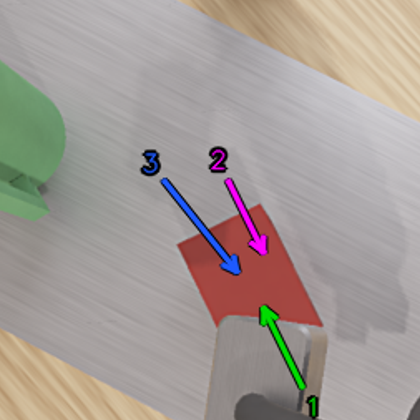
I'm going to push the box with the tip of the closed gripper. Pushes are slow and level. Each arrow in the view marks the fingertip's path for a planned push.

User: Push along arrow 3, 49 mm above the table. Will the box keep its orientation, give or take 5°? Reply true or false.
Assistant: true
